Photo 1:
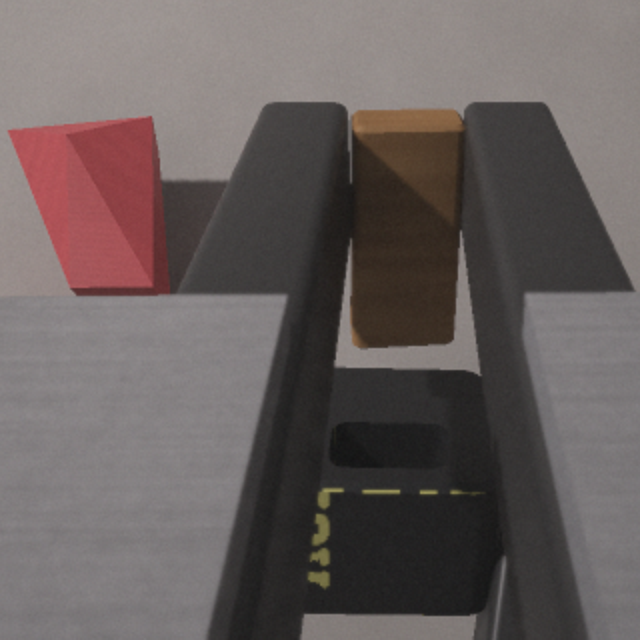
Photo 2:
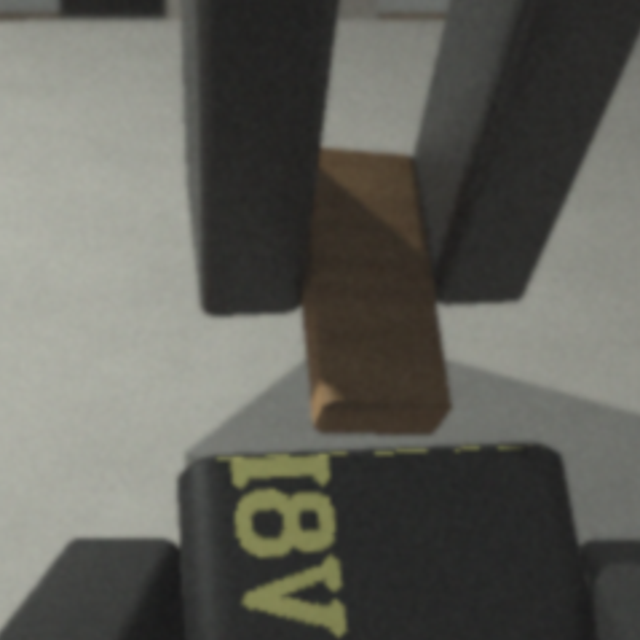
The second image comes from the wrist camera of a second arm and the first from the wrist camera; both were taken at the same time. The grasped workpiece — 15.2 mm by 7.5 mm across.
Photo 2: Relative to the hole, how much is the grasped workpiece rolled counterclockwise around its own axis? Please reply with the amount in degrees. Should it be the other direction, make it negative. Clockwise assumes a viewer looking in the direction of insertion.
6.6
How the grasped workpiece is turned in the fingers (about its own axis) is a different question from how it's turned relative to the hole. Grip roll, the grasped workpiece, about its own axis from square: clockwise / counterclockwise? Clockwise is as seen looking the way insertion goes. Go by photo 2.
counterclockwise
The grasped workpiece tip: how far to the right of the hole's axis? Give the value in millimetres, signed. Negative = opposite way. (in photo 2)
-1
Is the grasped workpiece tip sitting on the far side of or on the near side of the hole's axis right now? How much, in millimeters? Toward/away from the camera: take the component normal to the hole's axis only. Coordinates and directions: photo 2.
far side, 10 mm
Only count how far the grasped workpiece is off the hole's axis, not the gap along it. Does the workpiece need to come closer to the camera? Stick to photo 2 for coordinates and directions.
Yes.
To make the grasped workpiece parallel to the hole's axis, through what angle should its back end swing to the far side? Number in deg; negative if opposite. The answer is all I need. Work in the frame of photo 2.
1.4
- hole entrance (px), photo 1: [389, 444]
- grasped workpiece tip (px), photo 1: [401, 334]
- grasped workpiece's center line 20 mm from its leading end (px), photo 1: [405, 216]
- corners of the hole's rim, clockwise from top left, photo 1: [332, 421], [447, 424], [451, 469], [327, 467]
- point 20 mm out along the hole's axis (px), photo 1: [393, 326]
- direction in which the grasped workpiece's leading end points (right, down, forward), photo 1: [-0.03, 0.92, 0.40]
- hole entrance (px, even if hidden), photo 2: [397, 479]
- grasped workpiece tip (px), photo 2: [383, 422]
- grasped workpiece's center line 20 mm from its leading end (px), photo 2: [364, 271]
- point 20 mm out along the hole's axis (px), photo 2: [375, 310]
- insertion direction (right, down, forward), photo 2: [0.12, 0.93, -0.34]
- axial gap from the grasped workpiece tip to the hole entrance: 12 mm
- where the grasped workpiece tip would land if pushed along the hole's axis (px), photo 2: [395, 519]
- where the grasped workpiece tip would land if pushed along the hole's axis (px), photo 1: [399, 399]
